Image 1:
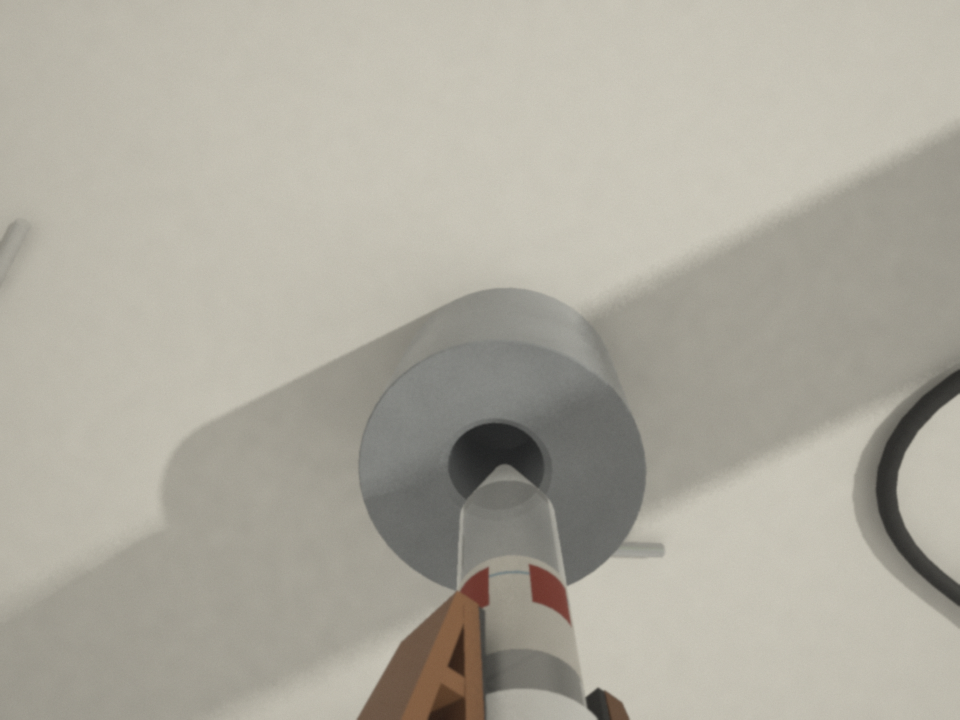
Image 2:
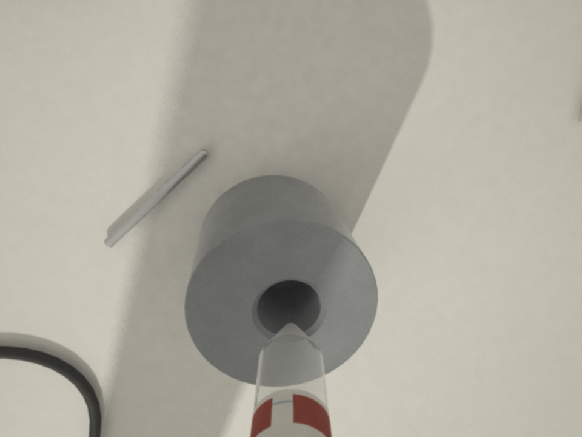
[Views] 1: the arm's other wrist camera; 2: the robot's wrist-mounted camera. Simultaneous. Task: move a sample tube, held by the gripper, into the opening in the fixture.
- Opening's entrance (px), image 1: (495, 470)
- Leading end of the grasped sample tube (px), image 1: (504, 473)
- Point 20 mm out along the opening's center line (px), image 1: (492, 509)
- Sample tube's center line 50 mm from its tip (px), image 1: (513, 621)
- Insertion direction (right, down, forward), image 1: [0.06, -0.31, 0.95]
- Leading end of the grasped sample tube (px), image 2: (290, 329)
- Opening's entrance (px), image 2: (289, 311)
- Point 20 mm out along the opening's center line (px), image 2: (295, 343)
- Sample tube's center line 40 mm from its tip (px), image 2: (290, 408)
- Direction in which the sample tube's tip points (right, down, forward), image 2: [0.00, -0.32, 0.95]
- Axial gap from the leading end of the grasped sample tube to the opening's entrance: 6 mm
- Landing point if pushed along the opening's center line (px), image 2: (289, 319)
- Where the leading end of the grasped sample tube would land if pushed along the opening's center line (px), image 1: (505, 462)

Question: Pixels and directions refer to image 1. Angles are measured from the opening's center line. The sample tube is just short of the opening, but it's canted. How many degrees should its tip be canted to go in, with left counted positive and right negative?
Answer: -4°

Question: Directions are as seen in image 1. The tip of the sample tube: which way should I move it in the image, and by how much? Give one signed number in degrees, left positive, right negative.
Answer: -4°

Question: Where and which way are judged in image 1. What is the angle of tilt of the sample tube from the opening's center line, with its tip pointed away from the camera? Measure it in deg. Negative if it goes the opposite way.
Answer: -5

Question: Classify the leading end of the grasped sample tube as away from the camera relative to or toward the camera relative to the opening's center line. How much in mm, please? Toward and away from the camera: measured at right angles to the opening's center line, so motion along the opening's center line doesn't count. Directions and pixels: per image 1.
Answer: Toward, 3 mm

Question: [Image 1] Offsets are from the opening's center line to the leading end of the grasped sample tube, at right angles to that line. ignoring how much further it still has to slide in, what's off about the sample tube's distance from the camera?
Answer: it's too close

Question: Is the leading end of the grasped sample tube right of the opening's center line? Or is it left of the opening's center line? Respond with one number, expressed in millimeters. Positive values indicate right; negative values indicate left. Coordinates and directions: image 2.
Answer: -1

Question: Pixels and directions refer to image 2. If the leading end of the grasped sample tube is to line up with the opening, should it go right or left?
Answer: Right
